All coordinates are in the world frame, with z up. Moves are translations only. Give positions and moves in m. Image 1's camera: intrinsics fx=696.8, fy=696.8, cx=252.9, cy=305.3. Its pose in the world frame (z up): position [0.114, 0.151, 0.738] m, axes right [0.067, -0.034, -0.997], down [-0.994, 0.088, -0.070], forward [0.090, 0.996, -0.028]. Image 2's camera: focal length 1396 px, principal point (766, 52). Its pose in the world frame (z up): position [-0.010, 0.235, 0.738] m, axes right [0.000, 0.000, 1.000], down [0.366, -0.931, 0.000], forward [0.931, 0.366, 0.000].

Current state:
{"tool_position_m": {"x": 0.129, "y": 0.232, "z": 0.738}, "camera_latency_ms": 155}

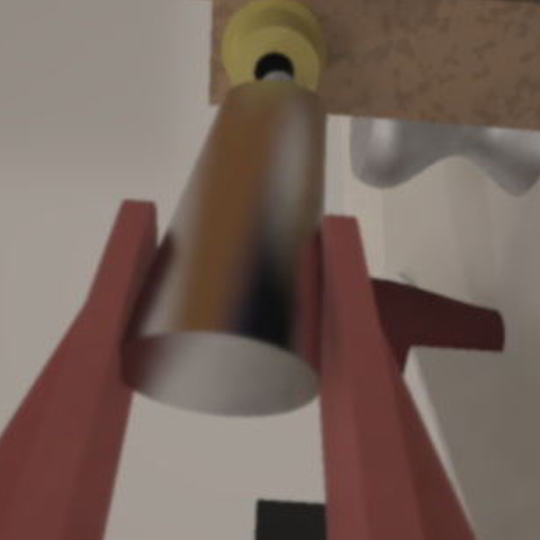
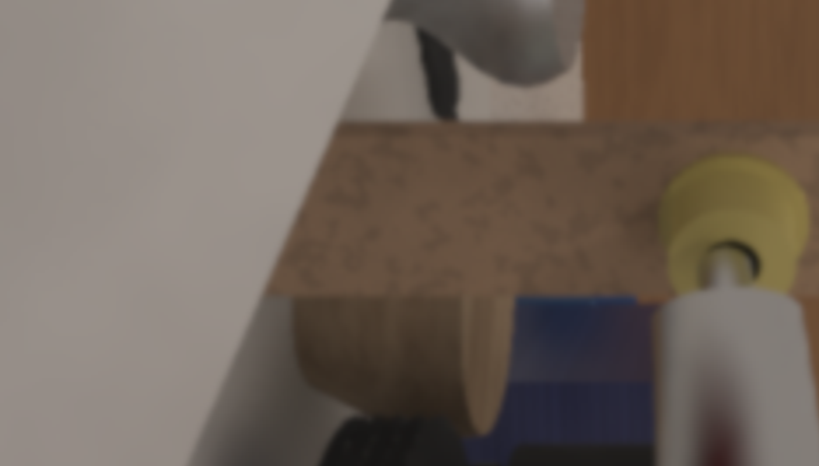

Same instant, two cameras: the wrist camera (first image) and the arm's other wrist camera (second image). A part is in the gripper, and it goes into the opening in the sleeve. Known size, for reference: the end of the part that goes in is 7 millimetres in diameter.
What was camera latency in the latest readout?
155 ms

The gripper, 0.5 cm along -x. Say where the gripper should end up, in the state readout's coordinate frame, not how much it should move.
{"x": 0.124, "y": 0.232, "z": 0.738}
